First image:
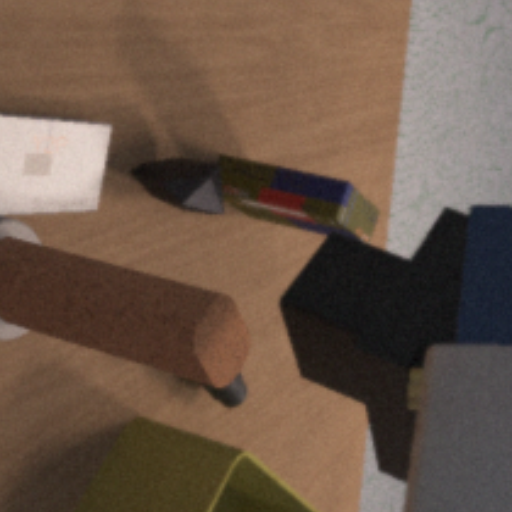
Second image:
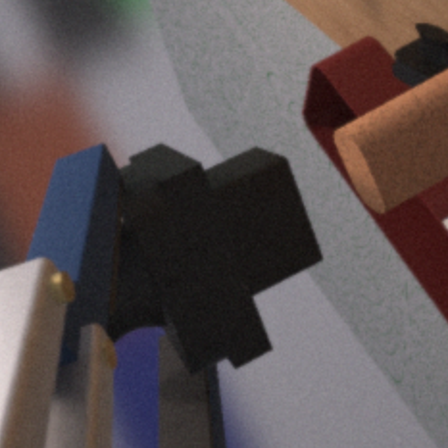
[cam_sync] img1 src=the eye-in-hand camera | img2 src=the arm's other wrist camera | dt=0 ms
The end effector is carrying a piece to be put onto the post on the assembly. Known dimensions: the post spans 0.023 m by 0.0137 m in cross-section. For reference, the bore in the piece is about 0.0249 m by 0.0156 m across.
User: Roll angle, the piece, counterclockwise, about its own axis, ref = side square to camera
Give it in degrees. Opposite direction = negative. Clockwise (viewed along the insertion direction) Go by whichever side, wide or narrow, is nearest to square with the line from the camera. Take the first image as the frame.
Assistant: -28

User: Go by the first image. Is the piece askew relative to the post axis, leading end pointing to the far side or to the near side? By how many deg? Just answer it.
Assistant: 2° to the near side

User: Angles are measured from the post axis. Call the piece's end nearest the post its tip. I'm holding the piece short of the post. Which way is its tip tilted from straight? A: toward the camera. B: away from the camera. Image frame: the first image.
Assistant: A

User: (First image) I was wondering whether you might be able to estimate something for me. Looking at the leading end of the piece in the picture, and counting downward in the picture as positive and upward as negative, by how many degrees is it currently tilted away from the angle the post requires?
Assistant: -6°

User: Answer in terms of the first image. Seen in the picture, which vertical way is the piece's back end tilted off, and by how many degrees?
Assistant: Down, 6°

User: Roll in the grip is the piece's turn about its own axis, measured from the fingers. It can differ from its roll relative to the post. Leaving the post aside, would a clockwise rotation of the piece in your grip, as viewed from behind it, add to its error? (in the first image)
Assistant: No

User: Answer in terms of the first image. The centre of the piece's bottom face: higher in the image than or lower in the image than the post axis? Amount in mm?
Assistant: 12.2 mm higher

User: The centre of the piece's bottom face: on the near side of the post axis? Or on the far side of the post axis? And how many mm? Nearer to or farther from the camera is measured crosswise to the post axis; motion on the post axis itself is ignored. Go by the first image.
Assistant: 3.2 mm to the far side

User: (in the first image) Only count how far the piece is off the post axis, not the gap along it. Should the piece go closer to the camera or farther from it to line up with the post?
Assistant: Closer
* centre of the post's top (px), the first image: (223, 341)
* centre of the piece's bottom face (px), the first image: (316, 305)
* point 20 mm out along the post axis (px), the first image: (306, 365)
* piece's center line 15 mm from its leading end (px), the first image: (378, 330)
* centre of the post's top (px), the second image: (358, 172)
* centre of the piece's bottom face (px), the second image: (288, 201)
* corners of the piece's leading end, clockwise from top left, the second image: (254, 145), (287, 156), (325, 262), (289, 239)
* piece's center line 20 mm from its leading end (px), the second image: (222, 233)
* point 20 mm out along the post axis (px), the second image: (289, 210)
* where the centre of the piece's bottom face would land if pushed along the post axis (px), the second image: (340, 172)
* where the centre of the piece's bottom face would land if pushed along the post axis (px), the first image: (251, 288)

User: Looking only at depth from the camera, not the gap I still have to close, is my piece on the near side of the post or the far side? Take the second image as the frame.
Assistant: It's on the far side.

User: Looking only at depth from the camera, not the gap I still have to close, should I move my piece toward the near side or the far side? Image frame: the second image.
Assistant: Toward the near side.
